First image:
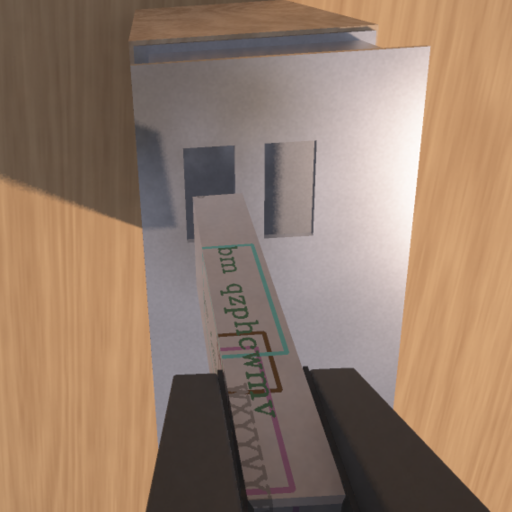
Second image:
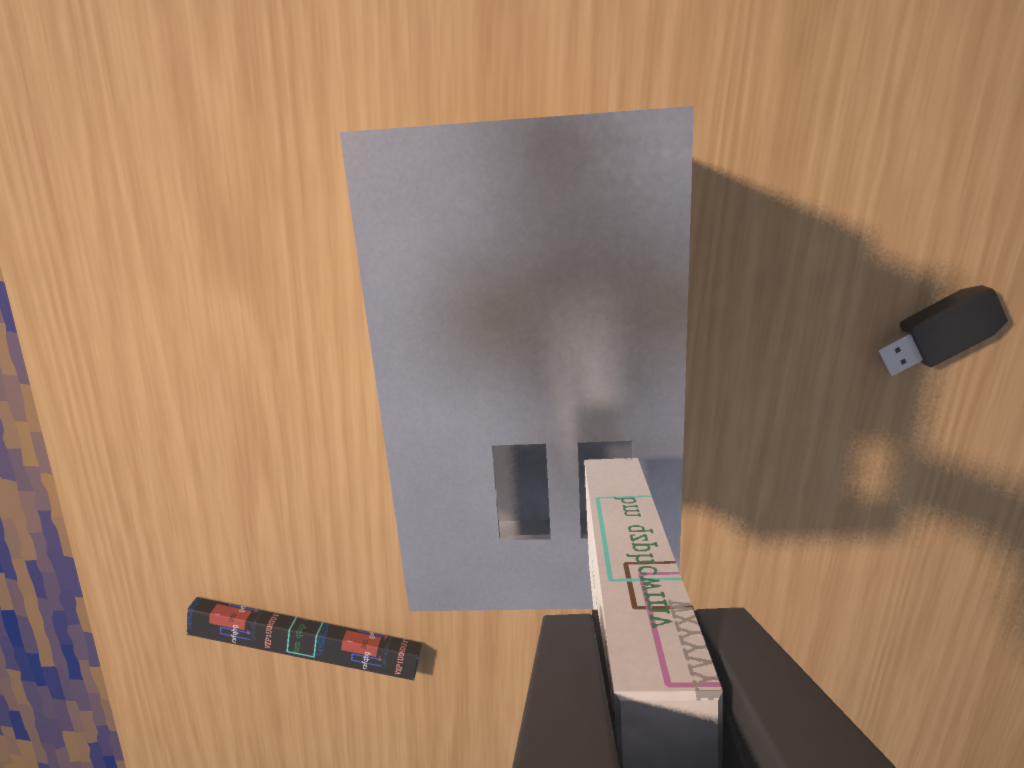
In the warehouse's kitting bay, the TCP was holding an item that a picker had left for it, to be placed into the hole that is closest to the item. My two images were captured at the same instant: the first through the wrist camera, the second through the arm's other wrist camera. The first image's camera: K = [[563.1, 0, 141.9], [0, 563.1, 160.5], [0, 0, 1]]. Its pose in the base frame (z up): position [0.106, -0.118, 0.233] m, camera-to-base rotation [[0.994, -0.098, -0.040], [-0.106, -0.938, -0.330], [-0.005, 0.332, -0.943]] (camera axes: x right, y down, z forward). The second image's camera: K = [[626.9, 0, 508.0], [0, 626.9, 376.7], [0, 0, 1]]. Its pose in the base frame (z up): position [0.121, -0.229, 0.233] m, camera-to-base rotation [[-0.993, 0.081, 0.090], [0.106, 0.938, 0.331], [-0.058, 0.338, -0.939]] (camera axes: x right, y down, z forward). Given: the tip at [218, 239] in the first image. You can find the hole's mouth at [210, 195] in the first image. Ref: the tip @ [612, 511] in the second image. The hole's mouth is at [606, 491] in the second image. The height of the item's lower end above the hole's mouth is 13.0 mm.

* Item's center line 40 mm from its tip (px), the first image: [260, 421]

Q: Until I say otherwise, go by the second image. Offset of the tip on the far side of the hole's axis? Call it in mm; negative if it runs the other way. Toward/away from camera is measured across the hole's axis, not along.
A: -3

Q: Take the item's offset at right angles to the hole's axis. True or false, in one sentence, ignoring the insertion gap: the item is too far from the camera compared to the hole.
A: False, it is not too far from the camera.
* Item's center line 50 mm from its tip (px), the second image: [658, 735]
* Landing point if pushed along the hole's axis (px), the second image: [605, 475]
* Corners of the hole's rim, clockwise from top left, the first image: [183, 148], [234, 145], [235, 240], [187, 242]

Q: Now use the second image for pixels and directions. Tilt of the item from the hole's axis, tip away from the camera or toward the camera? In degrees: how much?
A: Away, 7 deg
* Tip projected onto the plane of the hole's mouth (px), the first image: [210, 210]
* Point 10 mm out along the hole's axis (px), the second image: [610, 519]
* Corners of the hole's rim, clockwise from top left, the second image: [577, 442], [633, 440], [633, 537], [580, 538]
